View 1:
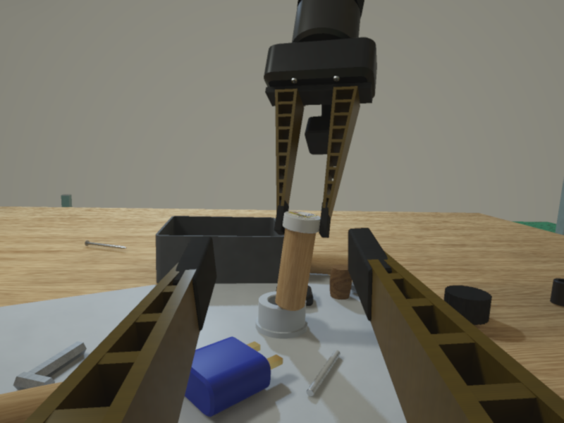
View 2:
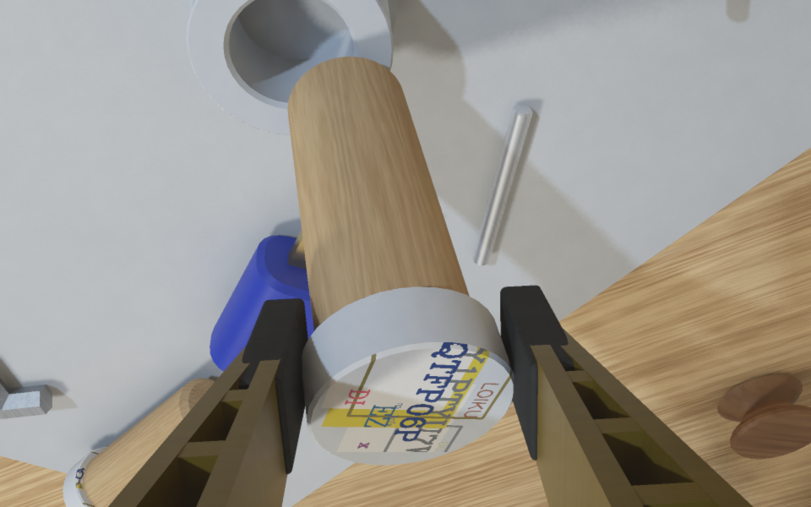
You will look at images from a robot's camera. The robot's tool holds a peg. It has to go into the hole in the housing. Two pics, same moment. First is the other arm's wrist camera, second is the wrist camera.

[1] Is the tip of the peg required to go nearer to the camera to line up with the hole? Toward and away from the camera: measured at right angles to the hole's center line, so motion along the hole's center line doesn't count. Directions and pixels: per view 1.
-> no
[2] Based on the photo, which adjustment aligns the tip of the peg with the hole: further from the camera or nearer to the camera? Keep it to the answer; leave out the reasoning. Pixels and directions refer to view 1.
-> further
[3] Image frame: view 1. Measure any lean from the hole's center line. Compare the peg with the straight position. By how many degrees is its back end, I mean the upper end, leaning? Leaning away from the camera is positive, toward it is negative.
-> -2°
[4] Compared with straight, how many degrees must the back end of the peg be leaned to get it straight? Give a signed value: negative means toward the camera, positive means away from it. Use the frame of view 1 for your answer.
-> +2°
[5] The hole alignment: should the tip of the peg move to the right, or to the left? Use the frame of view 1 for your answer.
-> left
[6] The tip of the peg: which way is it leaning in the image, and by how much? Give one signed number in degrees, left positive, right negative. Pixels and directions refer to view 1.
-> 6°
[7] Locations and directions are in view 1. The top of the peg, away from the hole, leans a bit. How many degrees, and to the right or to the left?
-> 6° to the right
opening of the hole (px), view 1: (282, 299)
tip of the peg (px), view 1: (289, 305)
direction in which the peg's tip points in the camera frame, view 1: [-0.13, 0.97, 0.19]
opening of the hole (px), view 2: (291, 53)
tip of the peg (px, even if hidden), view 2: (345, 103)
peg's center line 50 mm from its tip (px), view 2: (387, 290)
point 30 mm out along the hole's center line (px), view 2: (286, 151)
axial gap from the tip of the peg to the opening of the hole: 1 mm
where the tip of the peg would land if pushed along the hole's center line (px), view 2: (345, 100)
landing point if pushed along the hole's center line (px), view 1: (289, 306)
